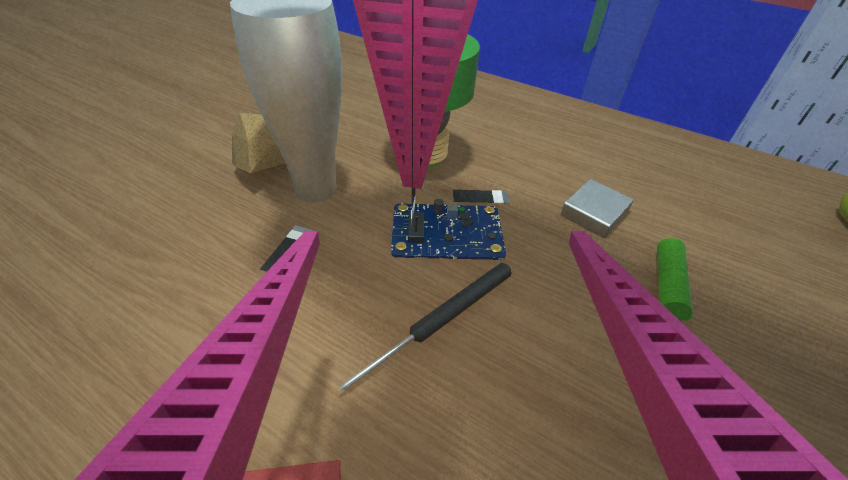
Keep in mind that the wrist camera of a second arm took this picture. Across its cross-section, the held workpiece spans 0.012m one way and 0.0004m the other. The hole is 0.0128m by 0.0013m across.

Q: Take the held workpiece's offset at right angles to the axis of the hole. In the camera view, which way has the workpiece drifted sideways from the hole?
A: To the left
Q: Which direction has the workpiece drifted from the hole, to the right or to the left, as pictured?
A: It has drifted to the left.
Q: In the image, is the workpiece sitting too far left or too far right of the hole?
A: Left
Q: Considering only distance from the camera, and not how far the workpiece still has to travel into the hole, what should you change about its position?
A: Move it farther from the camera
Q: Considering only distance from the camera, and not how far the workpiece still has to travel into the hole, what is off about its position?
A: It is too close to the camera
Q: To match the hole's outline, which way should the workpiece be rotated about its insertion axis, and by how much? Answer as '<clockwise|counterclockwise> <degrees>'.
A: counterclockwise 7.3
